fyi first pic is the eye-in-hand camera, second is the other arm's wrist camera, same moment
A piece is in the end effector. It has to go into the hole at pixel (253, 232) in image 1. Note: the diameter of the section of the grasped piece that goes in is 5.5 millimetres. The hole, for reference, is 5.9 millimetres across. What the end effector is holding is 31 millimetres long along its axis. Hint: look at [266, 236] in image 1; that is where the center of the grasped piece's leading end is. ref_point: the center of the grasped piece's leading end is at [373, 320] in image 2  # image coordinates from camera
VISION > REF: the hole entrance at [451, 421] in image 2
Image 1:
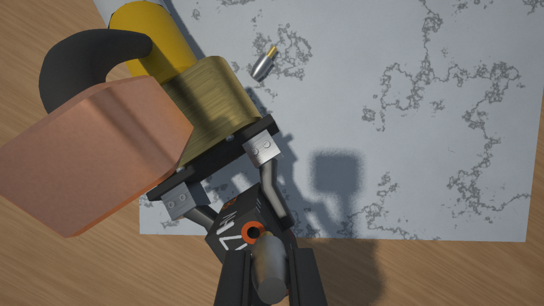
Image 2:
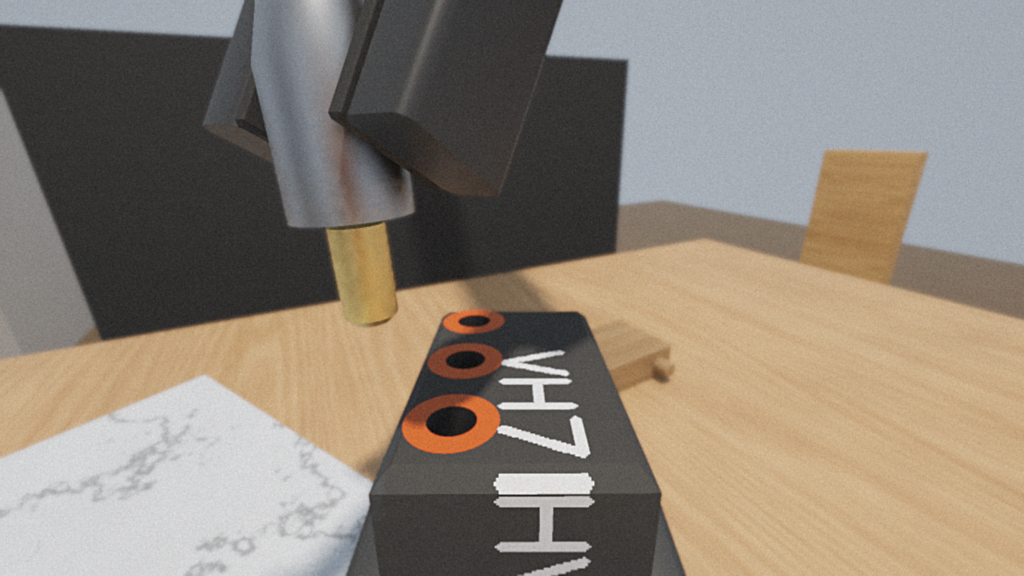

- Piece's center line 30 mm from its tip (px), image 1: [271, 287]
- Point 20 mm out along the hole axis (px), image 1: [250, 258]
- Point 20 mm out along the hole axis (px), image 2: [441, 252]
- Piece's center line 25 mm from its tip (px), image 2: [325, 55]
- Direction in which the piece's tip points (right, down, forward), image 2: [0.07, 0.95, 0.31]
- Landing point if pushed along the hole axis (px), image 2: [385, 423]
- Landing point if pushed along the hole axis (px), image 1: [266, 223]

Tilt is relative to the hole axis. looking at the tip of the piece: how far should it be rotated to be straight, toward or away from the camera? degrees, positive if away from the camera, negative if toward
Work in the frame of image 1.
-2°

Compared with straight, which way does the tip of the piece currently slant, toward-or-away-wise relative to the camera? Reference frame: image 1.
Away from the camera

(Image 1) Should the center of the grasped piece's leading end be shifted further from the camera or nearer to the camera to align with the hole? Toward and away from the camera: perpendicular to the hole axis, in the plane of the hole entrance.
Further

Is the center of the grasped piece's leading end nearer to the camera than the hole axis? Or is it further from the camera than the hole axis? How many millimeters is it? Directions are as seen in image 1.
Nearer, 5 mm

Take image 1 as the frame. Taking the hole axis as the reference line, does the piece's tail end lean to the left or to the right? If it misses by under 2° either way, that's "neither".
Right

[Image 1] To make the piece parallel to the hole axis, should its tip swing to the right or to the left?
Right
